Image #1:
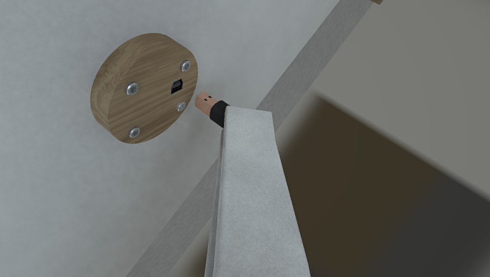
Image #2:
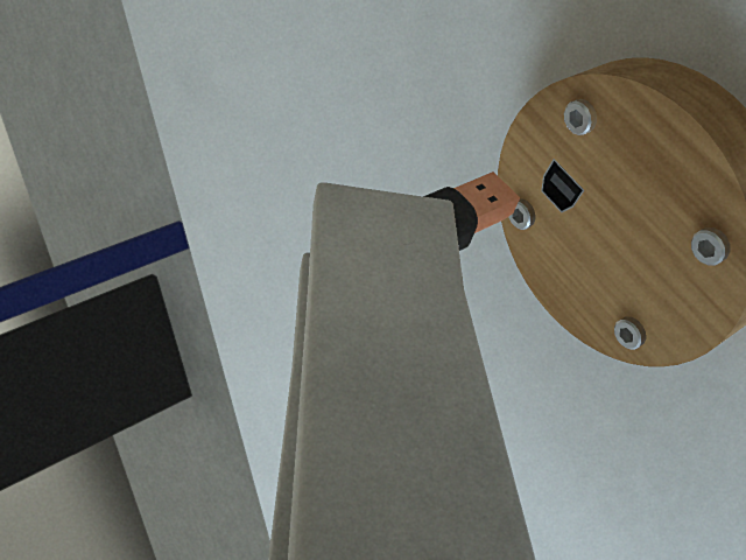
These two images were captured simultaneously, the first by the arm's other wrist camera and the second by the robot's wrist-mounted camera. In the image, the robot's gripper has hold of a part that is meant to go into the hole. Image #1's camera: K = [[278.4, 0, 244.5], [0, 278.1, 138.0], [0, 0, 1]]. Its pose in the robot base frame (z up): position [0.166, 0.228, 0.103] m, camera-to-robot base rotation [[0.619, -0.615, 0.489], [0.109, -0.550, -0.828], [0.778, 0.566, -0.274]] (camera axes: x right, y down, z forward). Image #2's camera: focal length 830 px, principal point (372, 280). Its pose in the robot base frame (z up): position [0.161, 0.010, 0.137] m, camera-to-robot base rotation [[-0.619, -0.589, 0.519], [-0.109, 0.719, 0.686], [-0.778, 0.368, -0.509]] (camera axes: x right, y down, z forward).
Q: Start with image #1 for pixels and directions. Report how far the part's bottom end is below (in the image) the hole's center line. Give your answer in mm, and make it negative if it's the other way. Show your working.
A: Tip at (199, 97), hole at (177, 86)
Gap along the axis ≈ 14.4 mm
Pushed straight in, it lands at (181, 84)
Its miss has a component of 3.5 px up in the image
Scale that way ≈ 1.75 px/mm
Offset = 3.5 / 1.75 = 2.0 mm
Final answer: -2.0
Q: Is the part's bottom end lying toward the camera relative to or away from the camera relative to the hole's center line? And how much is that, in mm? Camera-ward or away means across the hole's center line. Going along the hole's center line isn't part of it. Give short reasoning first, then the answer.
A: Image #1: tip at (199, 97), hole at (177, 86)
Image #2: tip at (501, 197), hole at (560, 188)
Let g be the gap along the axis, d the offset away from image #1's camera, and s the offset downward in image #1
s ≈ -2.0 mm
In image #1 it looks 13.6 mm out along the axis: 0.84 g + 0.54 d = 13.6
In image #2 it looks -3.3 mm across the axis (down is positive): -0.93 d + 0.36 s = -3.3
Solving: g = 14.4 mm, d = 2.8 mm
Final answer: away, 2.8 mm
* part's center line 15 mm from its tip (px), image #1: (219, 112)
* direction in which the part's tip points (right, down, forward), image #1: [-0.78, -0.56, 0.27]
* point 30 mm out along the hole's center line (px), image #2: (453, 238)
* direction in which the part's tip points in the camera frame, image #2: [0.78, -0.36, 0.51]
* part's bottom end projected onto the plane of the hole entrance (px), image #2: (550, 175)
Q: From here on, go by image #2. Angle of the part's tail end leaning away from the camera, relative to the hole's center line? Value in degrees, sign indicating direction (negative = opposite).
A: 0
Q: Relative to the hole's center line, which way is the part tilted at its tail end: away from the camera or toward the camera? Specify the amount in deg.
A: 0°
